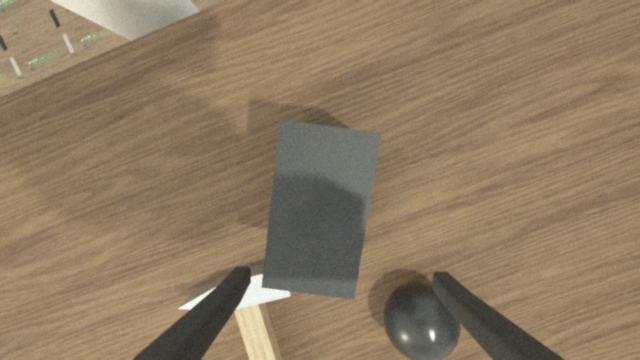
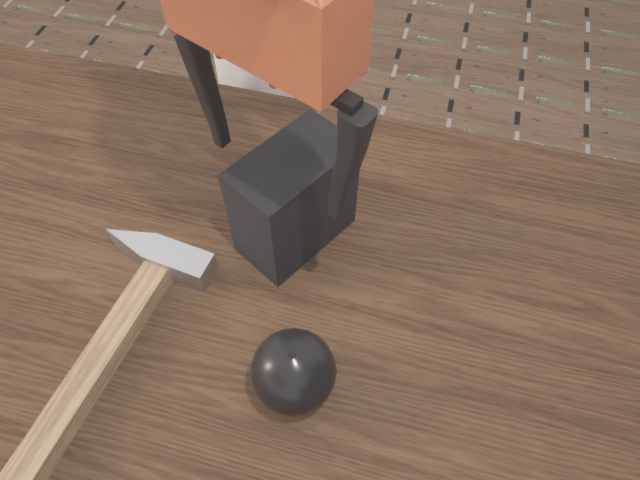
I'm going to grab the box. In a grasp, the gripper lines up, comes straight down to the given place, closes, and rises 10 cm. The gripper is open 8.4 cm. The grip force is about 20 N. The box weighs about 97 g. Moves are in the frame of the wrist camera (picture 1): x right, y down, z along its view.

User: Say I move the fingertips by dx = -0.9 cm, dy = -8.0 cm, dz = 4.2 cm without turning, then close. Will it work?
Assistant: No.

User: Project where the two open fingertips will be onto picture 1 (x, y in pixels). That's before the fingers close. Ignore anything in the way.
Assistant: [251, 120] and [391, 124]

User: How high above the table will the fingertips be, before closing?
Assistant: 5.3 cm

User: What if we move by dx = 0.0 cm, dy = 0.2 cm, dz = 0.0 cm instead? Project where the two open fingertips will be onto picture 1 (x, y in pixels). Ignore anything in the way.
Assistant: [250, 280] and [432, 285]

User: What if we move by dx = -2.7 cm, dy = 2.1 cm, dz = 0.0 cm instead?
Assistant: [193, 321] and [374, 326]
